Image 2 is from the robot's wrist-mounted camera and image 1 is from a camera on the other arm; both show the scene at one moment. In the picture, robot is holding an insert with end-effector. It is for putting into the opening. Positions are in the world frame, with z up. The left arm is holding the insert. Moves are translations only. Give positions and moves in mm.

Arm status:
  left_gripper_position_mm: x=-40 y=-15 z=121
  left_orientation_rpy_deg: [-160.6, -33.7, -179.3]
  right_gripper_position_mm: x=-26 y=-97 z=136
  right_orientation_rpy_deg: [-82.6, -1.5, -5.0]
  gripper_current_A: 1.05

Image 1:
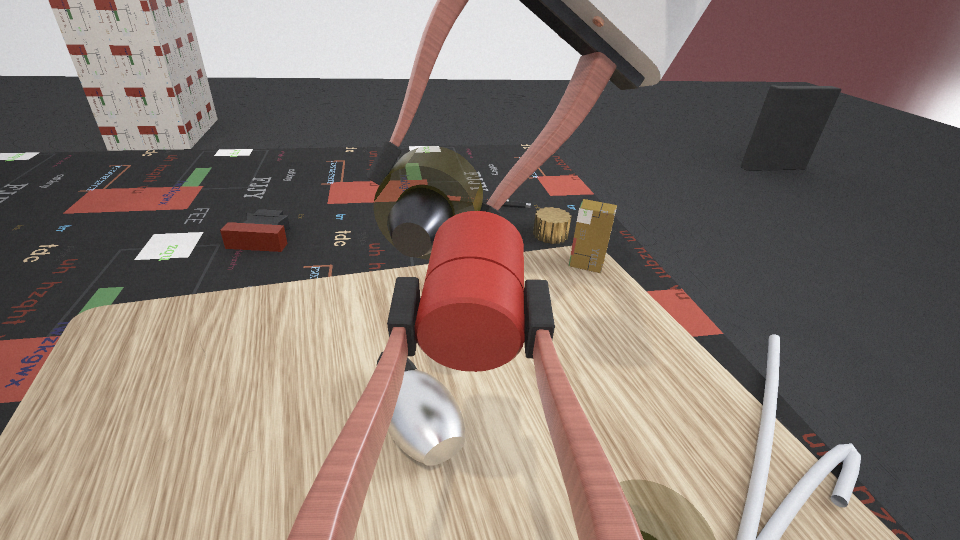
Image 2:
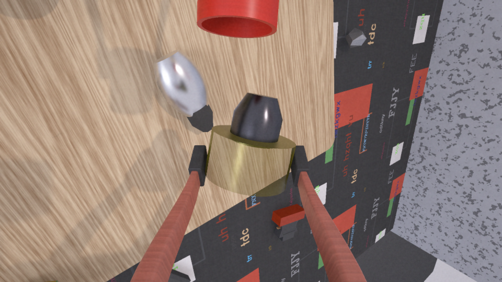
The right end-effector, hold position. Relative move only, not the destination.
x=0 y=0 z=0
